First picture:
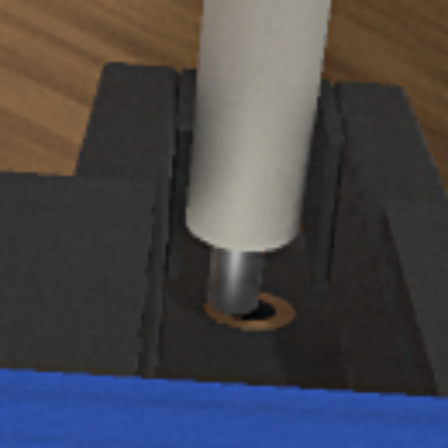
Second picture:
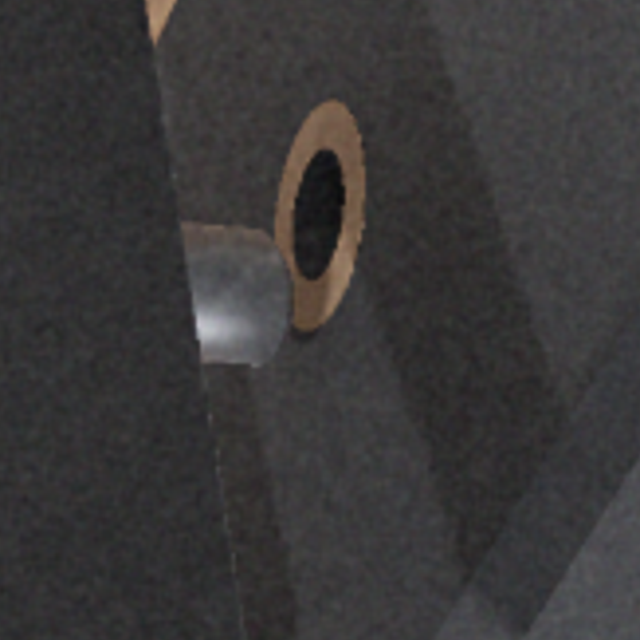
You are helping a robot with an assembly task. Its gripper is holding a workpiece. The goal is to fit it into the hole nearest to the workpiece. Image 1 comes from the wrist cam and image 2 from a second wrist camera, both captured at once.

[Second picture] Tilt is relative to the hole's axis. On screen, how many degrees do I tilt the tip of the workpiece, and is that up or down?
7°, down
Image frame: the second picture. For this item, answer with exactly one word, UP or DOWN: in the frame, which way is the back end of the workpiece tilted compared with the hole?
DOWN
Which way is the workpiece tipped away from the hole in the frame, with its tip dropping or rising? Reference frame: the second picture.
rising
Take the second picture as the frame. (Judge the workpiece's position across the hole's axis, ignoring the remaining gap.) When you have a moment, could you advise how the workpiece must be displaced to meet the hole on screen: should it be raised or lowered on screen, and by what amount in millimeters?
Raised, 3.9 mm
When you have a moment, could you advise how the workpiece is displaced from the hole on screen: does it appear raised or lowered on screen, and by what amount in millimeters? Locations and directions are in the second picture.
Lowered, 3.9 mm
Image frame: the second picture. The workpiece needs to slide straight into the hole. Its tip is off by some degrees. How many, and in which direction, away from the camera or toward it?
9 degrees, away from the camera.
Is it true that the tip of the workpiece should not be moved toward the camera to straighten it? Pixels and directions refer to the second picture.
No
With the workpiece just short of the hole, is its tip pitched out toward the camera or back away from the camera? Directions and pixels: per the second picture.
Back away from the camera
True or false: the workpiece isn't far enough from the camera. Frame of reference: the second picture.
True
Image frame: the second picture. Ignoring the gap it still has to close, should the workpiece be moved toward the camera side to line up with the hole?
No
